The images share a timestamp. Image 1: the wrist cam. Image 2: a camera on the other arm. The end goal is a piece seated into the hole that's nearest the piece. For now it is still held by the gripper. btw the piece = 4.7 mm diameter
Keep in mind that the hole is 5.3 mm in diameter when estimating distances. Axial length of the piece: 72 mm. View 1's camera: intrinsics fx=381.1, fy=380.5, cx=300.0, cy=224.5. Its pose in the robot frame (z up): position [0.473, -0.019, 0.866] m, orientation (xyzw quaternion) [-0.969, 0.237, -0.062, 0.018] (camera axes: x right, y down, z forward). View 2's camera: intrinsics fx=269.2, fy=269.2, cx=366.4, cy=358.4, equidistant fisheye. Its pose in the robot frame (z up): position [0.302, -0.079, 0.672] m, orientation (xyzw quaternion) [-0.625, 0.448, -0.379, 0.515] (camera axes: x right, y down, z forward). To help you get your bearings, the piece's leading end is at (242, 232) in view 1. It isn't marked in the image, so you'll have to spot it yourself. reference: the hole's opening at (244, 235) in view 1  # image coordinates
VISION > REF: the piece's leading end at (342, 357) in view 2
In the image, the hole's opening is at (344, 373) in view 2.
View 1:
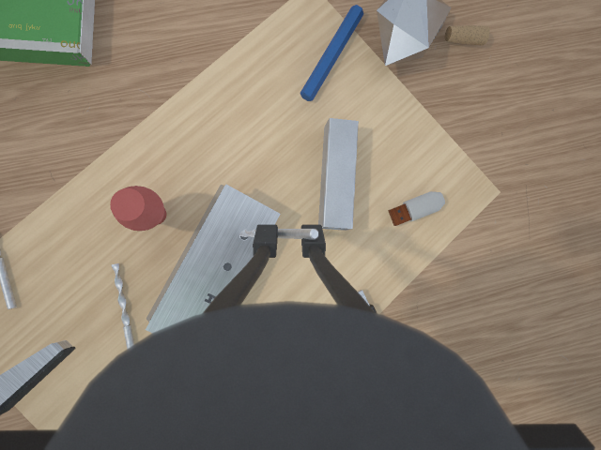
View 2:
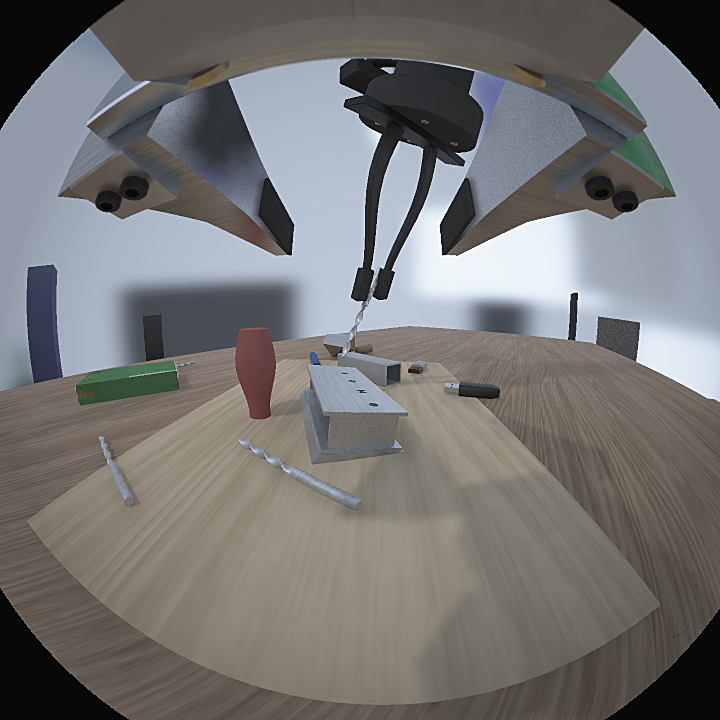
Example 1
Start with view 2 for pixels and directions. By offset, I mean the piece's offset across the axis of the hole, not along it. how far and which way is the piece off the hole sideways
2.5 mm left
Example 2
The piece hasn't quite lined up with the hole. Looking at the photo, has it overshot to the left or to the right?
It has overshot to the left.
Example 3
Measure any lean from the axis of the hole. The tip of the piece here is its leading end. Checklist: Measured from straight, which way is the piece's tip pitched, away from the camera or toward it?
The tip is pitched 14.6° toward the camera.
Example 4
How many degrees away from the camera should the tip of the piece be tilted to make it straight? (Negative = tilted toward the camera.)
14.6°
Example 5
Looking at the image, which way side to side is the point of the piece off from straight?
Left
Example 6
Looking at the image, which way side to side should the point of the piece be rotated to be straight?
Right
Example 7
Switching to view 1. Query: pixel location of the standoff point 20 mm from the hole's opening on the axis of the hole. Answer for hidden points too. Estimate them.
(246, 236)
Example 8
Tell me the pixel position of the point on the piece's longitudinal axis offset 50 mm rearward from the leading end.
(287, 233)
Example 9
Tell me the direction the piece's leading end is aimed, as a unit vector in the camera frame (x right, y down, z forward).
[-0.56, 0.01, 0.83]
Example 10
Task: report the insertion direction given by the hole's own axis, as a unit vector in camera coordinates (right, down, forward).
[-0.21, 0.01, 0.98]
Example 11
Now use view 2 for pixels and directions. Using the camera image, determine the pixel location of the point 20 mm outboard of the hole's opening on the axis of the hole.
(347, 344)
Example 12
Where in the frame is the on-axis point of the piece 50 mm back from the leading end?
(369, 293)
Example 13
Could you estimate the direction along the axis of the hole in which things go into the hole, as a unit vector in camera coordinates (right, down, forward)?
[-0.12, 0.98, 0.15]
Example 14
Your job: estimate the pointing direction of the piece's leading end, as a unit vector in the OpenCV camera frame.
[-0.37, 0.92, -0.12]
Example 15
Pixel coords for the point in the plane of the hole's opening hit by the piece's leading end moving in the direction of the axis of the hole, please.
(341, 372)
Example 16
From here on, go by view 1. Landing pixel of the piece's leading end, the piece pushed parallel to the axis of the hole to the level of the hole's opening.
(241, 232)
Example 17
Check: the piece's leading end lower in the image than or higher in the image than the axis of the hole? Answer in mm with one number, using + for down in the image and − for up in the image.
-1.8
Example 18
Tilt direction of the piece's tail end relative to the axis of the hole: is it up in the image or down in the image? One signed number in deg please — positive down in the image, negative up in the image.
-0.1
